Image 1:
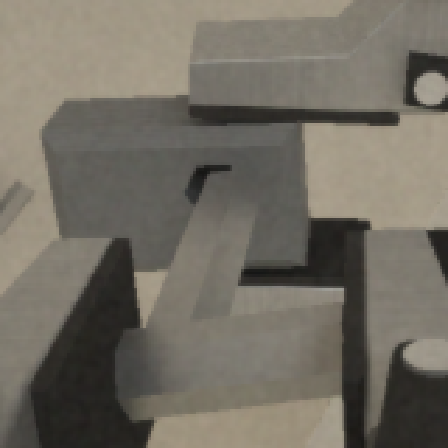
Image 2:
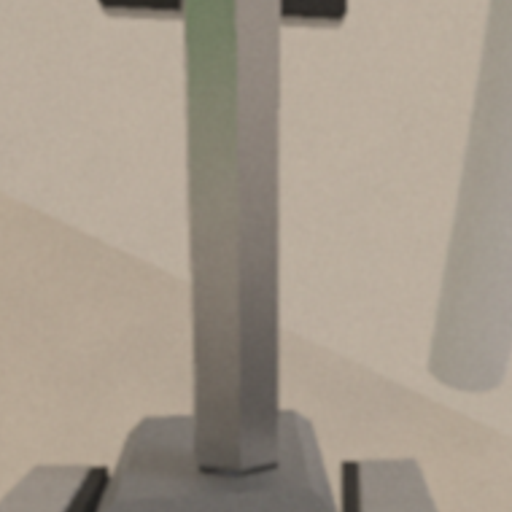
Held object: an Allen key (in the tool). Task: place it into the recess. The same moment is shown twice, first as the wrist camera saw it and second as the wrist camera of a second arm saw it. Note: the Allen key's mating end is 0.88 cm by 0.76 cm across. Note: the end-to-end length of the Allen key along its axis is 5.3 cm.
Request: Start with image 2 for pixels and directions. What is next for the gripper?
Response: Tilt the Allen key's tail end 3 degrees to the left, pivoting on its leading end. Roll it 6 degrees clockwise, as seen from its tail end. Shift the Allen key 2 mm further from the camera. Then push it straight in.
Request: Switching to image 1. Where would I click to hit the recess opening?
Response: x=216, y=192
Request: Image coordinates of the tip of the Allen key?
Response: x=230, y=195
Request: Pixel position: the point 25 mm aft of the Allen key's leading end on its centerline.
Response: x=205, y=269
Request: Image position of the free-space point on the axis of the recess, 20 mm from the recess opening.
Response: x=196, y=257
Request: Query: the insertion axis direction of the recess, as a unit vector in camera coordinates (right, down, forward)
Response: [-0.01, -0.47, 0.88]
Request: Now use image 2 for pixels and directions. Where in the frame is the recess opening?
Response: x=238, y=463
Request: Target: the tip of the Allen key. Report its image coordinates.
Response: x=235, y=461
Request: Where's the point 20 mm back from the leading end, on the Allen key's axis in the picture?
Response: x=233, y=245
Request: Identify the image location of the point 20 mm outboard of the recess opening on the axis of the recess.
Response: x=222, y=253
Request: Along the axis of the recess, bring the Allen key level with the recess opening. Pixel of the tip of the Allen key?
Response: x=236, y=469
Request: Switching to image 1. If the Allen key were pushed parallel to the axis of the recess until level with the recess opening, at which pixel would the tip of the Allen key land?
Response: x=231, y=192
